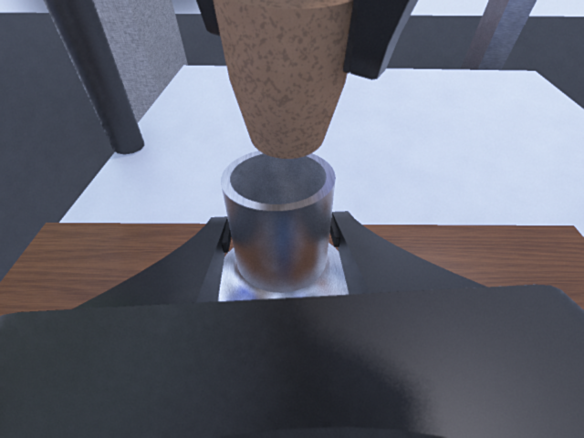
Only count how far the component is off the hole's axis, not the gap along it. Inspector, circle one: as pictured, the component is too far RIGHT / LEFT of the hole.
Right
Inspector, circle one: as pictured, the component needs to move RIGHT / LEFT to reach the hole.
Left
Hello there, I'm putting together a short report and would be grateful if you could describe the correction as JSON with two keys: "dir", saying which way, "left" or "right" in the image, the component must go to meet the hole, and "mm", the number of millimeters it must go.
{"dir": "left", "mm": 4}
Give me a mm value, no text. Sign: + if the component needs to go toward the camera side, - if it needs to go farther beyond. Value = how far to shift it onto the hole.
6
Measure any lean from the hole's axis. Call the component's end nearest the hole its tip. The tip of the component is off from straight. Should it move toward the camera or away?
toward
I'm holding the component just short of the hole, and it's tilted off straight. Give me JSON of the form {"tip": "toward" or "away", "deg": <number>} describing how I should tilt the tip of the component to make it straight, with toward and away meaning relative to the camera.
{"tip": "toward", "deg": 11}
